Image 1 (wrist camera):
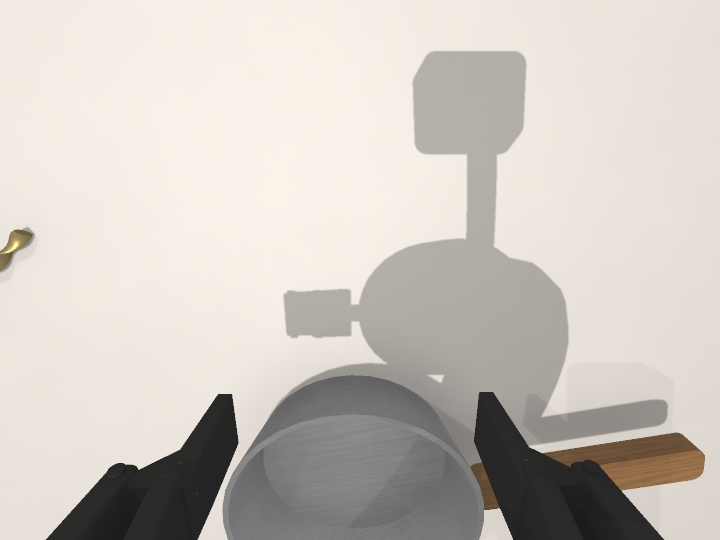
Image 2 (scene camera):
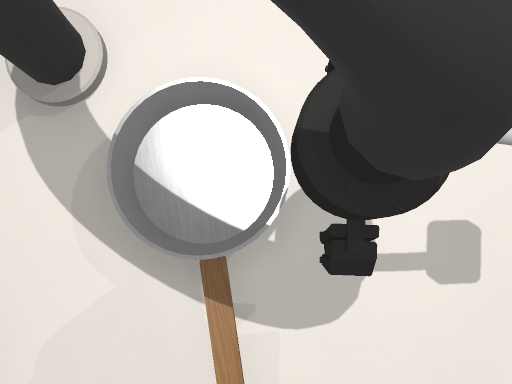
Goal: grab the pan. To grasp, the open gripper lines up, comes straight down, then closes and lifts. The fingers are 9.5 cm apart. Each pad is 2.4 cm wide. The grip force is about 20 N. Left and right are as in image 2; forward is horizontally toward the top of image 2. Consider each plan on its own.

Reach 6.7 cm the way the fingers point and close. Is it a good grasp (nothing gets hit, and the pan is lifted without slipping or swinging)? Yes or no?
No

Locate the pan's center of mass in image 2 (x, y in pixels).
[203, 181]

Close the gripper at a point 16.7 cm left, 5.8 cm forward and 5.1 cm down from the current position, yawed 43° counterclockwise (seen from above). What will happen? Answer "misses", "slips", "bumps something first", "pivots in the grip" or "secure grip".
pivots in the grip

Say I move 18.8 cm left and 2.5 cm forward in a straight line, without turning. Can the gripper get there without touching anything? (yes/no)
yes

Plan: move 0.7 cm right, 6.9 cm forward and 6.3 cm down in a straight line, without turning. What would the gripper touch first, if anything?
Nothing
